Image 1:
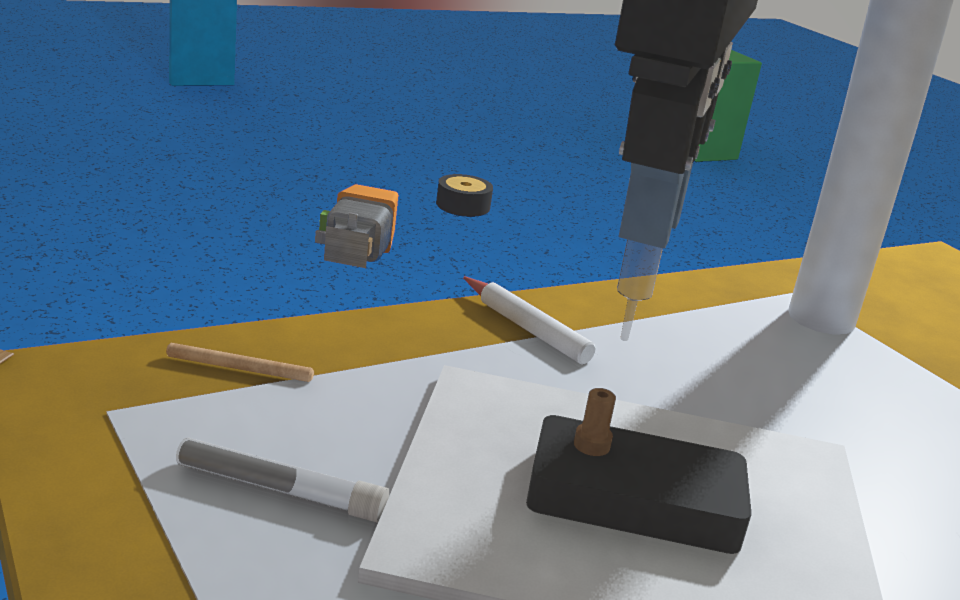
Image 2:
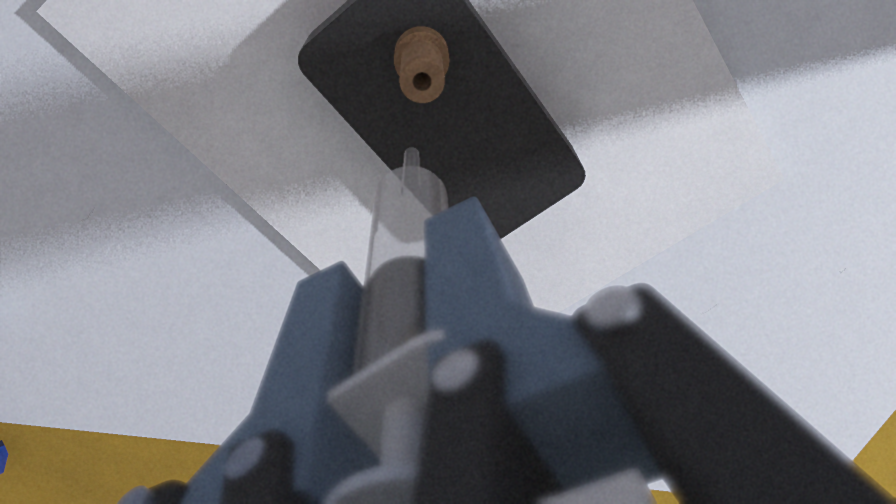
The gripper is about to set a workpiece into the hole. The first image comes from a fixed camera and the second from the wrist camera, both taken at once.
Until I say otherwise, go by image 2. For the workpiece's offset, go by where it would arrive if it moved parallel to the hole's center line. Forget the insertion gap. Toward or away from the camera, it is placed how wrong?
Too far away from the camera
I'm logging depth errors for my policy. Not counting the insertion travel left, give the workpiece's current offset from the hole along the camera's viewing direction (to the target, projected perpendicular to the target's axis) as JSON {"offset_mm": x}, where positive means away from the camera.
{"offset_mm": 6}
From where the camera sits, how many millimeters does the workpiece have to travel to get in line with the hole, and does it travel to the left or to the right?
2 mm, to the right
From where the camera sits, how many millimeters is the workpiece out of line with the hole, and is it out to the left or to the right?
2 mm, to the left
